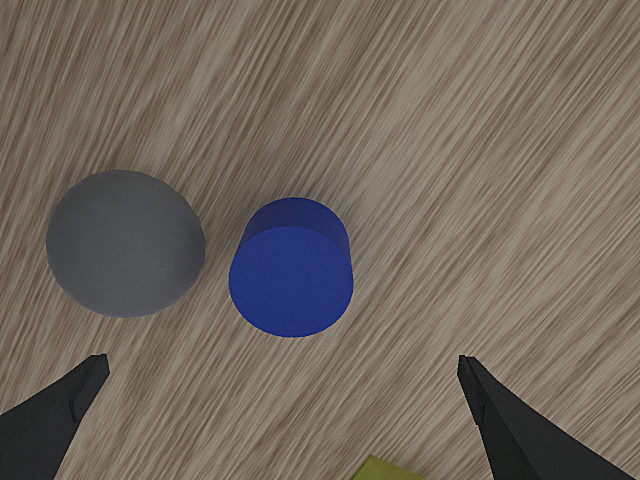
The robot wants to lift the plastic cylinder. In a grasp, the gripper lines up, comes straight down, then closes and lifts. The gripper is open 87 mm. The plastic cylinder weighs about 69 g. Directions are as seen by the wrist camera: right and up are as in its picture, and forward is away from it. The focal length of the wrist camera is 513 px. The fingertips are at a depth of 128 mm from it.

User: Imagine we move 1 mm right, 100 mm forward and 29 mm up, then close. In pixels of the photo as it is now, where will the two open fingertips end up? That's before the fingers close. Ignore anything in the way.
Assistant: (202, 244) and (398, 244)

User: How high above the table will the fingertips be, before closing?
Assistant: 15 mm

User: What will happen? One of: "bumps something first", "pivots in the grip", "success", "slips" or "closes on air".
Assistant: success

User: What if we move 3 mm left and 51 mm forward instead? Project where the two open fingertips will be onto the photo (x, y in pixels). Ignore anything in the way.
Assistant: (160, 327) and (408, 328)

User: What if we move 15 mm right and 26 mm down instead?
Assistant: (167, 467) and (516, 469)

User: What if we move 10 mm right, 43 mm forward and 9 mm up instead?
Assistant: (192, 305) and (454, 306)

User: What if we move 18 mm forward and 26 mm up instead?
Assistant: (134, 256) and (440, 257)
